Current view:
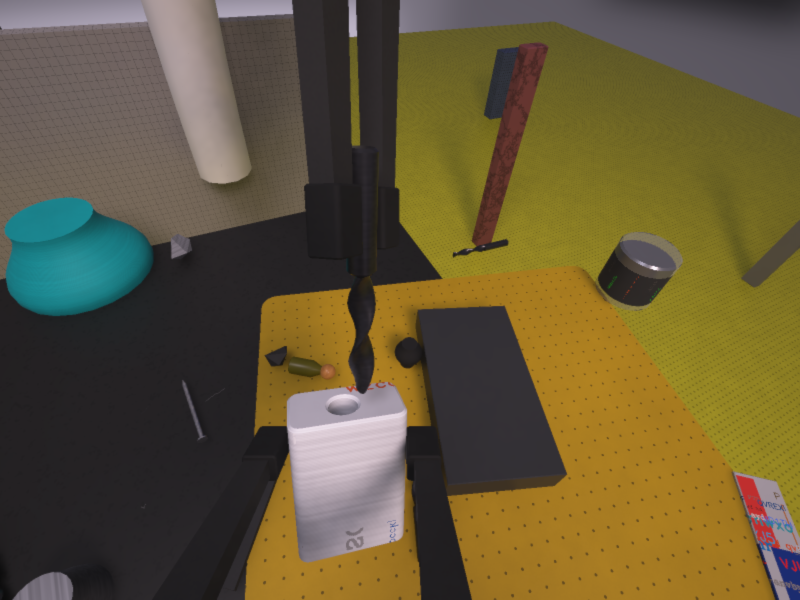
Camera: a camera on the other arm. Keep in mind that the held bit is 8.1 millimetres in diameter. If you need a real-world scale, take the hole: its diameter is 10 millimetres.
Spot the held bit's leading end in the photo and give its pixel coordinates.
(361, 385)

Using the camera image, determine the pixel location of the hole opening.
(343, 404)

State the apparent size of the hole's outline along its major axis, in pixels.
30 px

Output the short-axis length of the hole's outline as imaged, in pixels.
18 px

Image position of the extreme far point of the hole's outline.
(343, 395)

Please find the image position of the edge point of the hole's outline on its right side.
(358, 403)

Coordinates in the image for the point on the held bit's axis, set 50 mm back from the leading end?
(361, 233)

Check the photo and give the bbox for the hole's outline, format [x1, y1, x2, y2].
[328, 395, 358, 413]

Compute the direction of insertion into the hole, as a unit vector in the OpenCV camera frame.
[-0.02, 0.94, 0.33]

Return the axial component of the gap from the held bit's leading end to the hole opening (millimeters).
10.4 mm

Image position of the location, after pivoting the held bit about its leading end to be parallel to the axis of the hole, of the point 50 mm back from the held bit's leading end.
(359, 227)

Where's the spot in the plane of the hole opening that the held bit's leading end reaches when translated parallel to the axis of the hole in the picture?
(361, 413)

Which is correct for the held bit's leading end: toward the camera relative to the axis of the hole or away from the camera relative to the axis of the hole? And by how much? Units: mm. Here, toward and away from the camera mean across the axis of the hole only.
Toward, 5.6 mm

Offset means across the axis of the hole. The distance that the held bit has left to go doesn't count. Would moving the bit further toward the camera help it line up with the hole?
No

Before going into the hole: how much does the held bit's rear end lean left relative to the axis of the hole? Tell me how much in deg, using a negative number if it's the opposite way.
-1

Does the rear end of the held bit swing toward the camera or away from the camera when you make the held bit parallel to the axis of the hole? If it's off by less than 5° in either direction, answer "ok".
Away

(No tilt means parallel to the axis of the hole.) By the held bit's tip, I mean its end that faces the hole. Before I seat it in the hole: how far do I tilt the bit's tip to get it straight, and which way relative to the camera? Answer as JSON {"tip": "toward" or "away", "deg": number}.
{"tip": "toward", "deg": 8}
